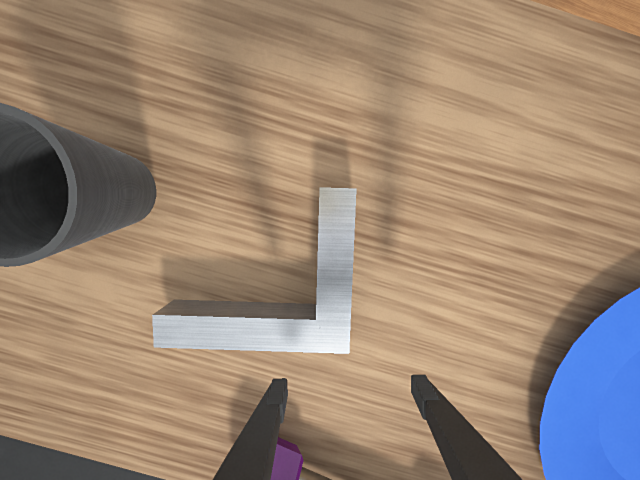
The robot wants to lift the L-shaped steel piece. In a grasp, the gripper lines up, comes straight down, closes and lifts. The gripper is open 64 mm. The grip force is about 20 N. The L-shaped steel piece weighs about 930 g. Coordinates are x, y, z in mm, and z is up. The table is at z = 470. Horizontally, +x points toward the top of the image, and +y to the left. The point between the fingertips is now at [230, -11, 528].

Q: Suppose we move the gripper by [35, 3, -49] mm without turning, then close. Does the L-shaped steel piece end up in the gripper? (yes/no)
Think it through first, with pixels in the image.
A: Open fingertips: [291, 293] and [388, 290]
Their height above the table: 10 mm
Way in: clear.
The fingers overlap it by 19 mm from their tips.
Width at the pads: 21 mm
Once gripped, the pads press on it head-on.
Weight: about 930 g
Center of mass: [286, 296], 31 mm horizontally from the middle of where it's gripped
The pads can hold that.
Answer: yes

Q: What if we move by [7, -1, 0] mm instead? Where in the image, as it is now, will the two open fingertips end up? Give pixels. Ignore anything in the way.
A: [290, 373] and [413, 370]

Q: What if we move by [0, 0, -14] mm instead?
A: [290, 372] and [403, 368]

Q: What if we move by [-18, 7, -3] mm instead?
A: [275, 414] and [394, 411]

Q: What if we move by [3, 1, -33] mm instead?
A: [292, 350] and [395, 347]
